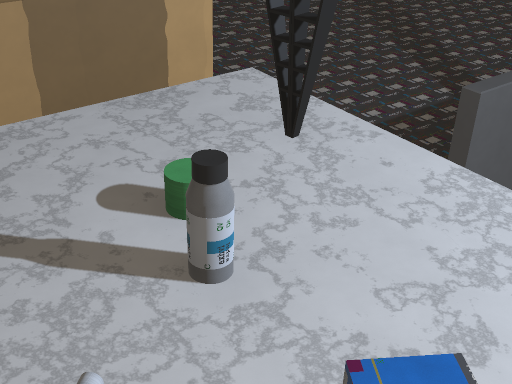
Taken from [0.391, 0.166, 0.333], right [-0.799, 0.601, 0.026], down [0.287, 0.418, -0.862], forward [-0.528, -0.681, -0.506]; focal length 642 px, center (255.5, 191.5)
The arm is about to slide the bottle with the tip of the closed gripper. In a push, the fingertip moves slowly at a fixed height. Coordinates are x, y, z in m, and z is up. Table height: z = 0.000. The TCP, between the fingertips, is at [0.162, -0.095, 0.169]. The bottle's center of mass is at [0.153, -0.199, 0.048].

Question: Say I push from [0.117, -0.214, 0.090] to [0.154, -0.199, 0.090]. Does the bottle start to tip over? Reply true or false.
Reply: true
